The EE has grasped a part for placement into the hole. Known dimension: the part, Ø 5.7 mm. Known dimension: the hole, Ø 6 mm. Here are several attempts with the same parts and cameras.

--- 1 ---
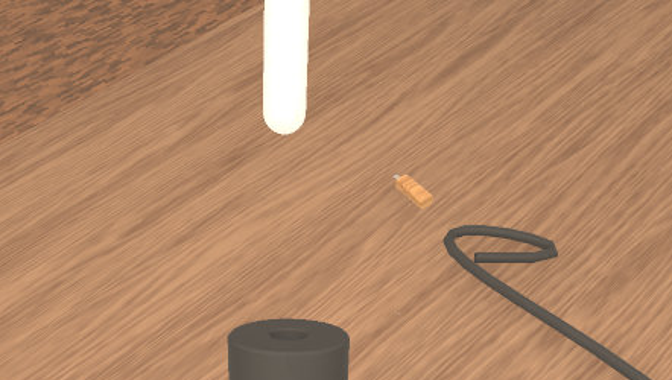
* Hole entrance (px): (288, 333)

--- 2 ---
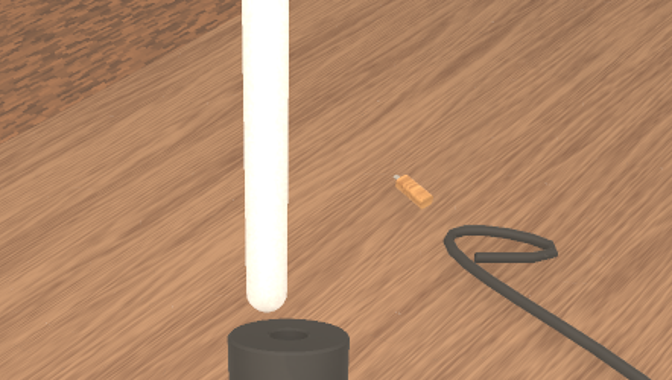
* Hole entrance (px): (288, 333)

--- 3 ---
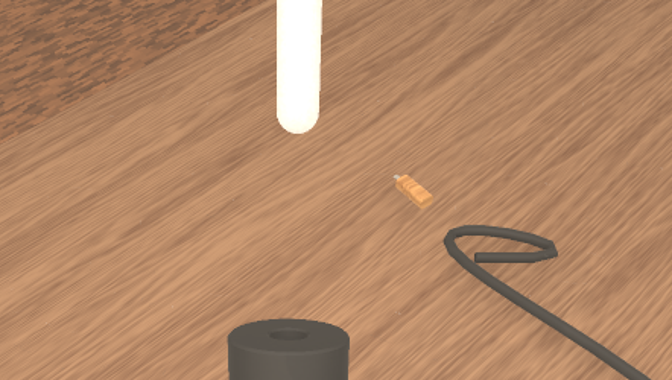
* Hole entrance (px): (288, 333)
